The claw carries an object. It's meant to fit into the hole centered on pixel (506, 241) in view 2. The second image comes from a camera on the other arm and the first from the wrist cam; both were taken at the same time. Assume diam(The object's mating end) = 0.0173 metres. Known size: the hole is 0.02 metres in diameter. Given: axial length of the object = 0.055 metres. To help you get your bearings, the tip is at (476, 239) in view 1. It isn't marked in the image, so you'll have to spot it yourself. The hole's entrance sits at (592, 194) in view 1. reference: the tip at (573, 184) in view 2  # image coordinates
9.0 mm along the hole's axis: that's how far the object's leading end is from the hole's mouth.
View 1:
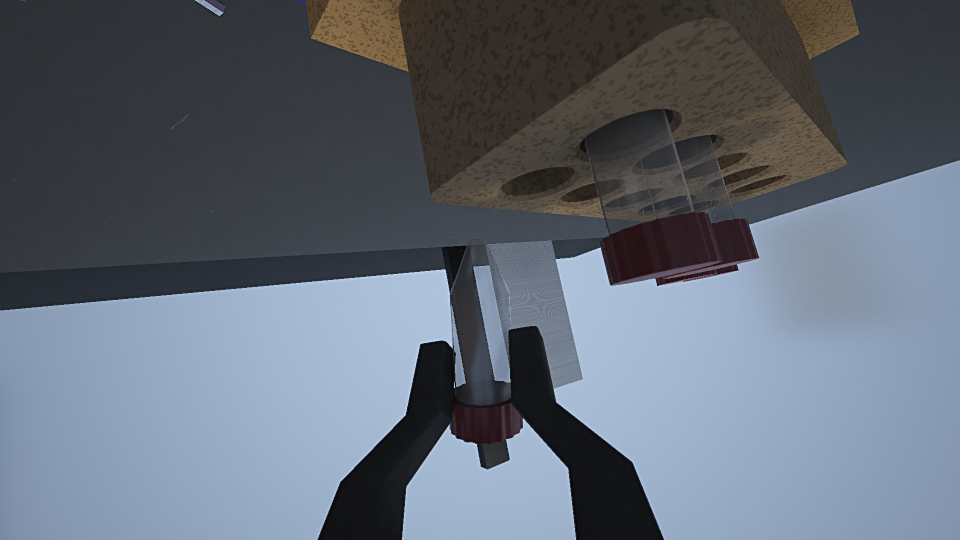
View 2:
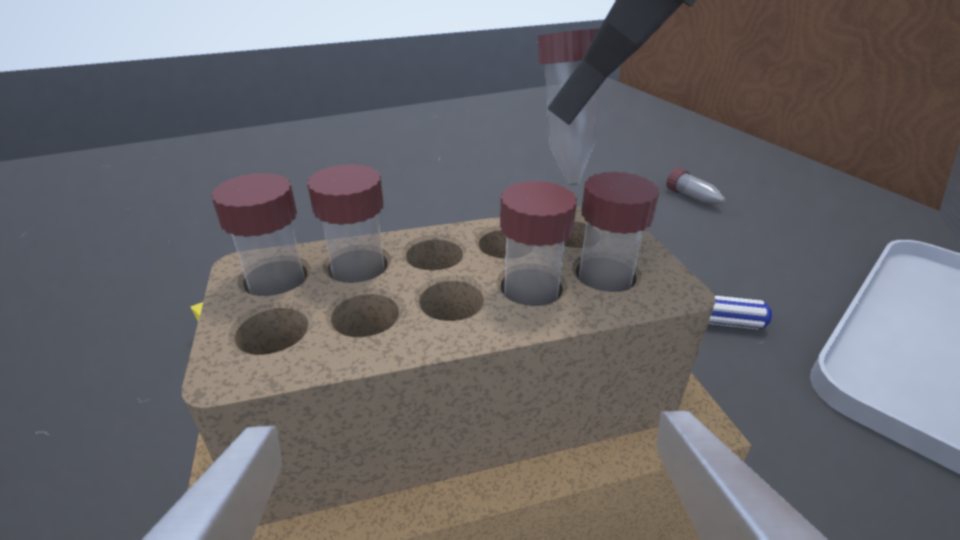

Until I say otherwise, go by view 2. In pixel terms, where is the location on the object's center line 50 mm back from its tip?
(568, 47)
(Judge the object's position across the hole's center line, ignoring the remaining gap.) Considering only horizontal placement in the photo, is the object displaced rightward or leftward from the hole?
It's displaced rightward.
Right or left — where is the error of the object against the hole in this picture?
Right
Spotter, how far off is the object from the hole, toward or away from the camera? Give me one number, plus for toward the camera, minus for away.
-31.6 mm
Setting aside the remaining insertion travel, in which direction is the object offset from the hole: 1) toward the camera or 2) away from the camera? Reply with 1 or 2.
2
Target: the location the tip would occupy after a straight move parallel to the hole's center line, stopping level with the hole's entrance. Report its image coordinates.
(571, 204)
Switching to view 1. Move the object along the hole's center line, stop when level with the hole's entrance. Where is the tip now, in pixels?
(471, 209)
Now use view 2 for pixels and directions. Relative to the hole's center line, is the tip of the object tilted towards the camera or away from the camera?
towards
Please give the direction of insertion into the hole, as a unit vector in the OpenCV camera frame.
[-0.01, 0.82, 0.57]
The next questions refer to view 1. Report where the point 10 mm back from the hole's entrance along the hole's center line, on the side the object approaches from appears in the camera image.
(600, 224)
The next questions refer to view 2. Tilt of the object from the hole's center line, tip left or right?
right
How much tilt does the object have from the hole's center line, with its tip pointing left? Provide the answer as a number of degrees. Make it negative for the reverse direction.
-8
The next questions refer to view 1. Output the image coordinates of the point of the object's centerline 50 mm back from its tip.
(485, 409)
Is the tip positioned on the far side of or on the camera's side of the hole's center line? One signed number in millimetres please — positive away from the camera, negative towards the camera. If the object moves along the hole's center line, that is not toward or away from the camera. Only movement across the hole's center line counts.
-14.5
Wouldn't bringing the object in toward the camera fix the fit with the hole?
No
